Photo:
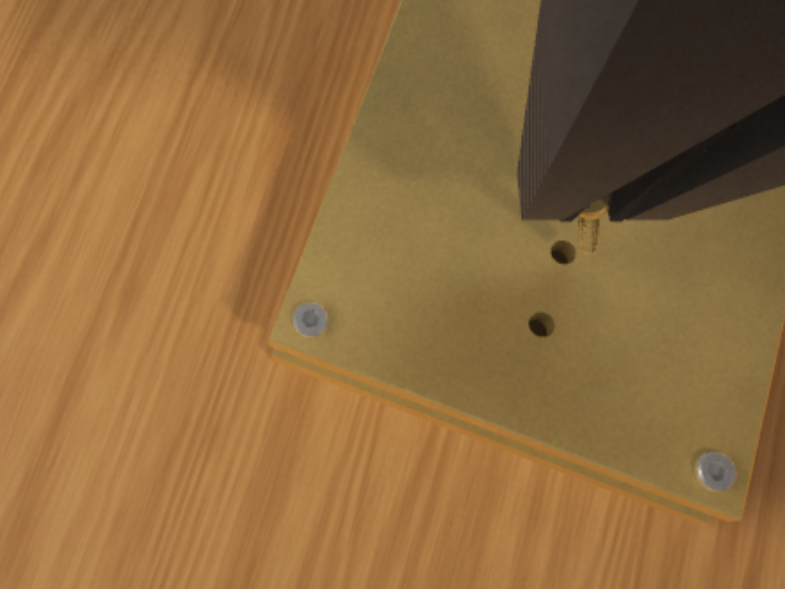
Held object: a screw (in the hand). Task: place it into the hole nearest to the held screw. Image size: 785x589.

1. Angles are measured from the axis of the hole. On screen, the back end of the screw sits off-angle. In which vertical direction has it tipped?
Up
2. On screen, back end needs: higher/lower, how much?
Lower, 3°
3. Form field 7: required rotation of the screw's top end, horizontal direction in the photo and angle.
Right, 13°
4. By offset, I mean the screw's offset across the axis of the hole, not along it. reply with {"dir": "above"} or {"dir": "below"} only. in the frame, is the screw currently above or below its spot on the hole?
{"dir": "below"}
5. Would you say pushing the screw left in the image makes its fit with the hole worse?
No
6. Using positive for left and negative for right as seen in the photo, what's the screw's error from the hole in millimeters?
-1.7 mm
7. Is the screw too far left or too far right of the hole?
right
